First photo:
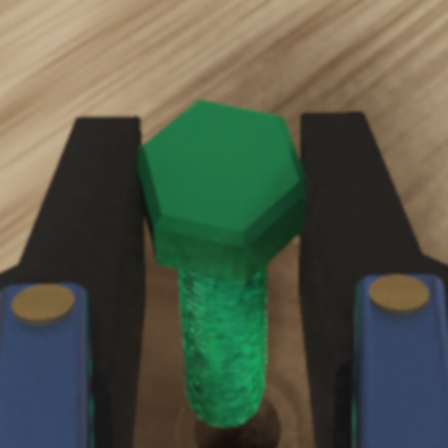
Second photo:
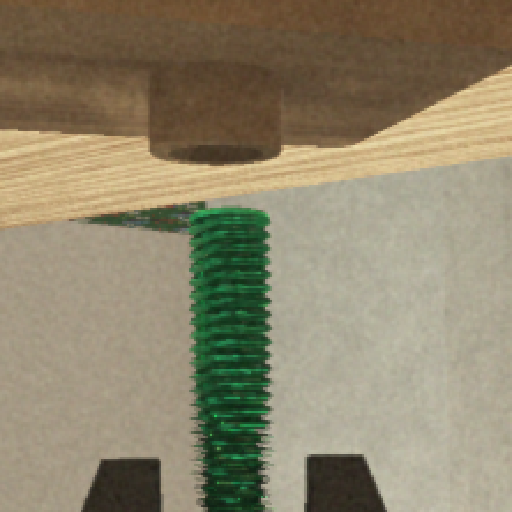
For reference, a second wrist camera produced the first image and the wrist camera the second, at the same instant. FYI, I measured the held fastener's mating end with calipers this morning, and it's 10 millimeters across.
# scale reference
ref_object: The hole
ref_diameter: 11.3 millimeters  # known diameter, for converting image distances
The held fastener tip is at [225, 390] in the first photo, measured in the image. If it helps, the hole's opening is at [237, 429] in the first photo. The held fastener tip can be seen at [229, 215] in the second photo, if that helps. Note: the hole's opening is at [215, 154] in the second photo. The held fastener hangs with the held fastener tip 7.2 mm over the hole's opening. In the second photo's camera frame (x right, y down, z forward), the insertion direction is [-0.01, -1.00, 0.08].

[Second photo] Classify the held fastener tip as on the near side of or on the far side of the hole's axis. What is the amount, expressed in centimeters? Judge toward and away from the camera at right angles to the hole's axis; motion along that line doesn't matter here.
far side, 0.13 cm
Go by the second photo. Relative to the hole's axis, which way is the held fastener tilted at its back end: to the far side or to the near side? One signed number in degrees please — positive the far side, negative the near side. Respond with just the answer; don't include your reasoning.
-6
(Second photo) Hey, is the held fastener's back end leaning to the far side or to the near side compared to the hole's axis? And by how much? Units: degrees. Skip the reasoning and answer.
near side, 6°
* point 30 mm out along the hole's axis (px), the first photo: [238, 292]
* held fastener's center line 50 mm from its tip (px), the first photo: [221, 164]
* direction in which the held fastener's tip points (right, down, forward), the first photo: [-0.03, 0.70, 0.71]
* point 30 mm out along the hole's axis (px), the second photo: [217, 407]
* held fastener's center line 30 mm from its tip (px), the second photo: [232, 469]
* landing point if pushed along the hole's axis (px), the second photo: [228, 156]
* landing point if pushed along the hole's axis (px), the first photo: [225, 420]
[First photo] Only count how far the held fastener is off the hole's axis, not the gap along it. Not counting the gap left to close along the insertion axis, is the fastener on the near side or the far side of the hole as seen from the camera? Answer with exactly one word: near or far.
far
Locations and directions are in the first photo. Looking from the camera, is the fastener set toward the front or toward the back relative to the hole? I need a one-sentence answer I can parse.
It is set toward the back.
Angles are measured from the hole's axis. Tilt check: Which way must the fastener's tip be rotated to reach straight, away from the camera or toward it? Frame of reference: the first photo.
The tip must be rotated 6° toward the camera.
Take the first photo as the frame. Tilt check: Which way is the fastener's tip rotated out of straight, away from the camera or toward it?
The tip is rotated 6° away from the camera.
